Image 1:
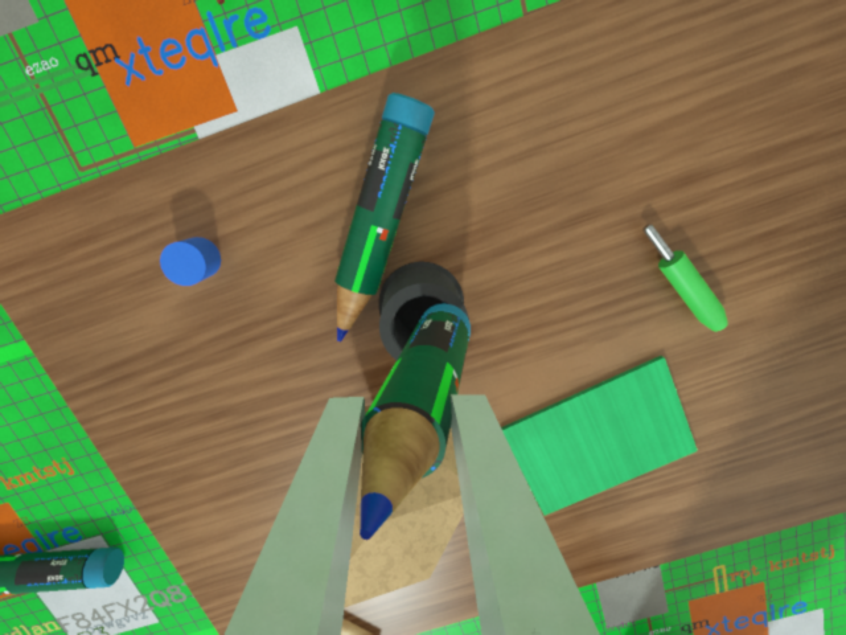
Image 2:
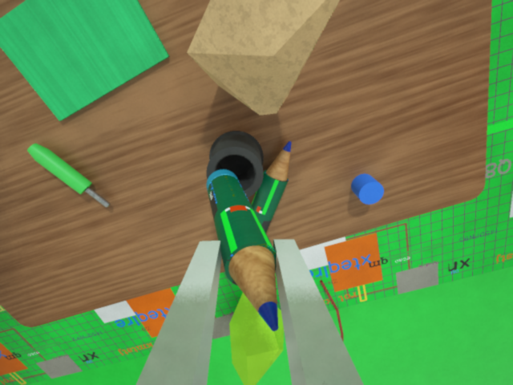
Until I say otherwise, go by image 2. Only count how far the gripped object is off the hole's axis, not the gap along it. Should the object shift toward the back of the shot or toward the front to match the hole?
Toward the front
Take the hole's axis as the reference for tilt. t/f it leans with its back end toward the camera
true
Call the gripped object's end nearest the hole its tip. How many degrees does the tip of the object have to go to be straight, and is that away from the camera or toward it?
2°, toward the camera
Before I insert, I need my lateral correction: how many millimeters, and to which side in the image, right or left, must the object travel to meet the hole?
6 mm, right
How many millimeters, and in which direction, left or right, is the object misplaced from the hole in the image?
6 mm, left
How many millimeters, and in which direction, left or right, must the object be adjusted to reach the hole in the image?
6 mm, right
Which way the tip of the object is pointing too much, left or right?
It points too much to the left.
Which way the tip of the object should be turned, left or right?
It should be turned to the right.
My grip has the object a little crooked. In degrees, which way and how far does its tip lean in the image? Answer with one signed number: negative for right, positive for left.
12°
